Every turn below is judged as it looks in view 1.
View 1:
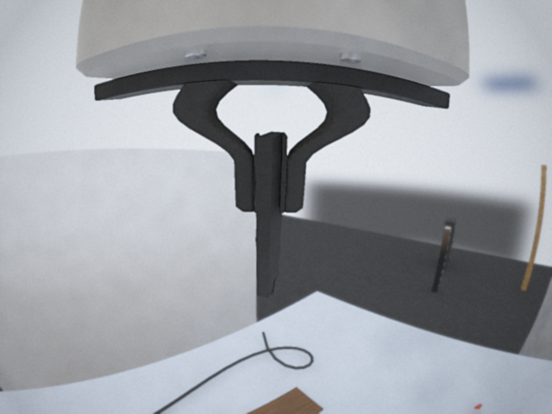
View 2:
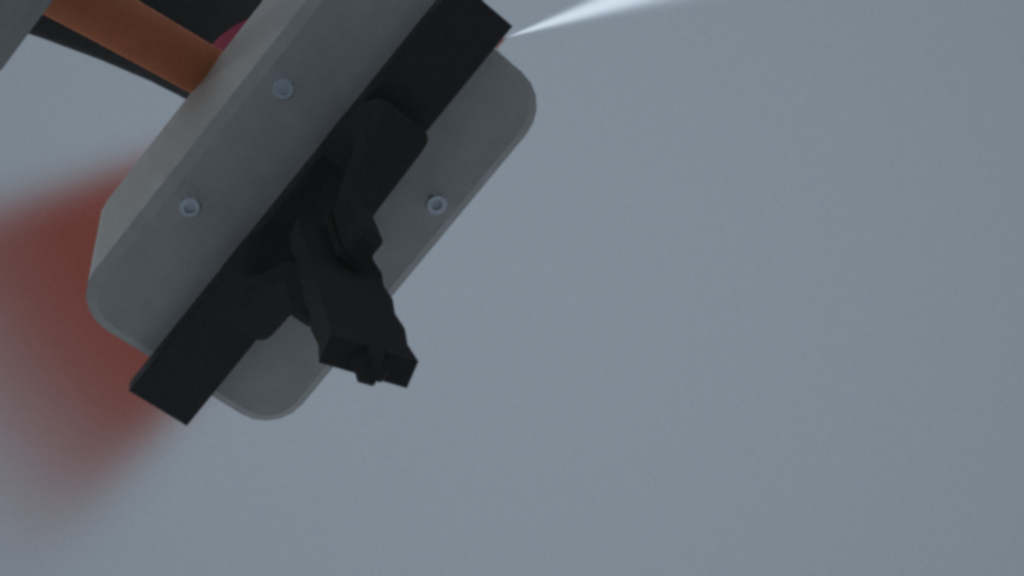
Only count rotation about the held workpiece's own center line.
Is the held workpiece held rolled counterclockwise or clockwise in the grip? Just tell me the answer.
Clockwise

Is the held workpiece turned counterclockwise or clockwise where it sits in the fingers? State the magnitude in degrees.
Clockwise, 17.2 degrees

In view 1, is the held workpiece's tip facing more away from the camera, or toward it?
Away
